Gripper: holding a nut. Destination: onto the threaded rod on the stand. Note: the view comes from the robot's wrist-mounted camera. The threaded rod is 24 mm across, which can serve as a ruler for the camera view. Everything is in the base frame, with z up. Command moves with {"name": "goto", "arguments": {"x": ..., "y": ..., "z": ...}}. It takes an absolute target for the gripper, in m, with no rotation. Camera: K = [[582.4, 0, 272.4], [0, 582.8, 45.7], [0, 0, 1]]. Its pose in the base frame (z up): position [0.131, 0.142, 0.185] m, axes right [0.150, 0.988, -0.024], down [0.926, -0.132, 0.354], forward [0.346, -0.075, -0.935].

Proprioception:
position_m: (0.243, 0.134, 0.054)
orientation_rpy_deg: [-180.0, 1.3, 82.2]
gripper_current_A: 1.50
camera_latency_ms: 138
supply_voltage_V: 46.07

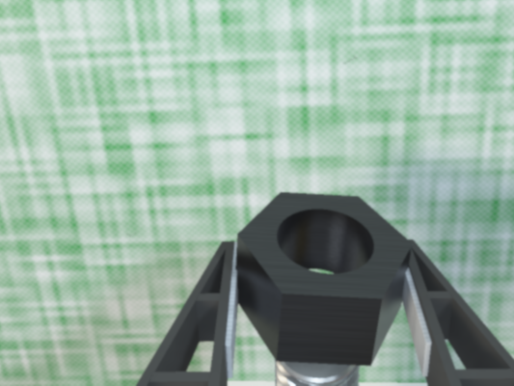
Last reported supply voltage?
46.07 V

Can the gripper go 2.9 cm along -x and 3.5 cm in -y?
{"name": "goto", "arguments": {"x": 0.214, "y": 0.099, "z": 0.054}}
